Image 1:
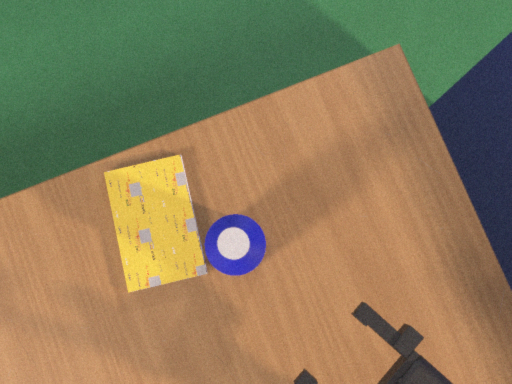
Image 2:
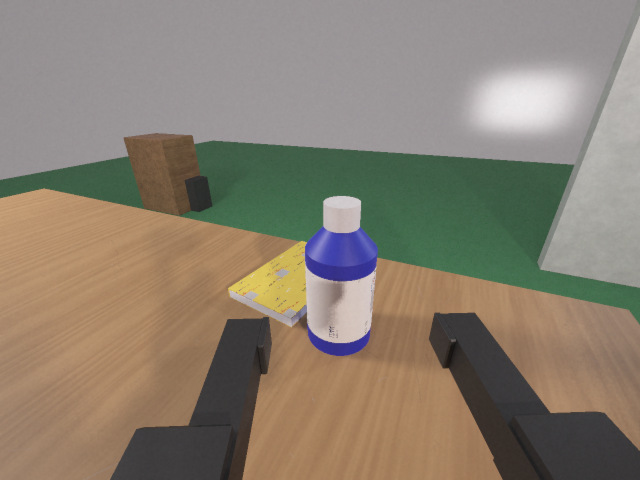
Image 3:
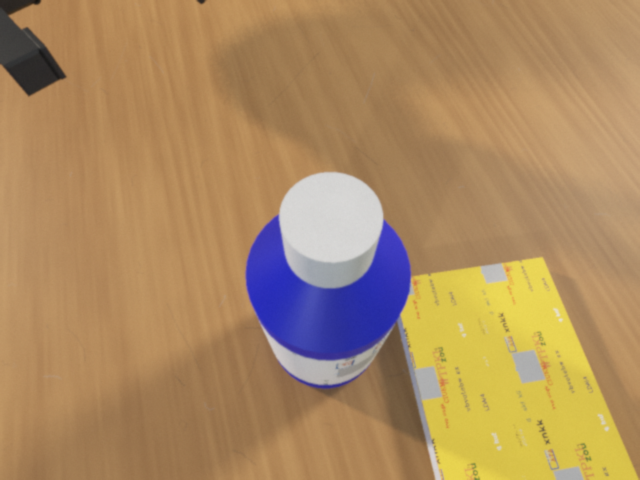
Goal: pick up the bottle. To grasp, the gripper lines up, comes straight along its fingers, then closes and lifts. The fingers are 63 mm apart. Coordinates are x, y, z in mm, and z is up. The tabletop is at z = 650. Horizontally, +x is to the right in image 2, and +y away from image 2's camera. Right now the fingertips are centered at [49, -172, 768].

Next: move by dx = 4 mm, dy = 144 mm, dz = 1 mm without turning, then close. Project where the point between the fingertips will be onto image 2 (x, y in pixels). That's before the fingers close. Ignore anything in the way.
[339, 202]

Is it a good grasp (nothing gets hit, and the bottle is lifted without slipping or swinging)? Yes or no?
Yes

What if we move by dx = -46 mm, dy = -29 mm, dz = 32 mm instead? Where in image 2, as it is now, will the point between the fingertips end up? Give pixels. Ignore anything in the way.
[184, 314]

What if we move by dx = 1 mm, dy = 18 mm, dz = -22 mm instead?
[347, 335]

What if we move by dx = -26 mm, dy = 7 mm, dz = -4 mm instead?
[286, 324]

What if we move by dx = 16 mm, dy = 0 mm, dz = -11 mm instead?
[390, 347]
